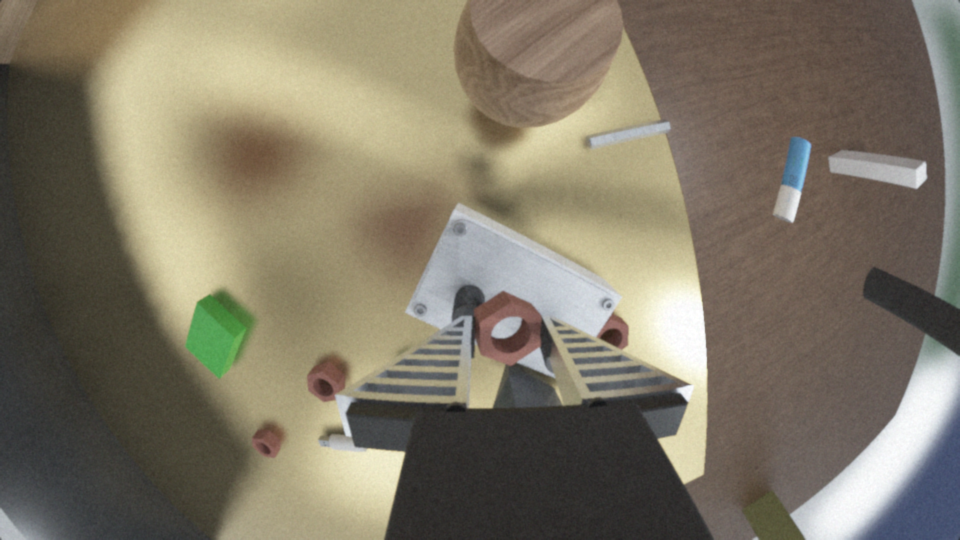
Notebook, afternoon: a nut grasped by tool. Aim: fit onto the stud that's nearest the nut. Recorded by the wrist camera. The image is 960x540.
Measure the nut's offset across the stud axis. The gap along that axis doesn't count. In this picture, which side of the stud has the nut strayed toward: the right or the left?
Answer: It has strayed toward the right.
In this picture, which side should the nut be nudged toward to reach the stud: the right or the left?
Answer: It should be nudged toward the left.
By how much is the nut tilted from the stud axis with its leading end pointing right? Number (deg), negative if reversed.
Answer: -10
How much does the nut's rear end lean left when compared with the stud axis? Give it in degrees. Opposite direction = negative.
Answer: -10
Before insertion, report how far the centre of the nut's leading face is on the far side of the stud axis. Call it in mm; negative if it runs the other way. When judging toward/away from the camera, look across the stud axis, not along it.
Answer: -0.6
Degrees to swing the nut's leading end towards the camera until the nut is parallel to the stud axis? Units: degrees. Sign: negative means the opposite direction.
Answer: 0
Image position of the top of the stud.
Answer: (468, 321)
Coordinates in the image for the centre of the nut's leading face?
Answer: (503, 321)
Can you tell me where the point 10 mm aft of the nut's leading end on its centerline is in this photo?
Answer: (509, 331)
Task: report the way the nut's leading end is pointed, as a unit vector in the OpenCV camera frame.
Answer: [-0.18, -0.29, 0.94]
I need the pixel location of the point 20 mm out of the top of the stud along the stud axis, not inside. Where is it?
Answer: (466, 343)
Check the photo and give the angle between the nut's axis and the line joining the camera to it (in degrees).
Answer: 29
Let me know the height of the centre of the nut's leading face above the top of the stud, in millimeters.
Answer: 2.5
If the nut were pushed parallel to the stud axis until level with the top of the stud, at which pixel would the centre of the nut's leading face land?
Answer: (502, 319)
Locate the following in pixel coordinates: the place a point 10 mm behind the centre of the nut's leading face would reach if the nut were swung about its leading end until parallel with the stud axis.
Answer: (504, 332)
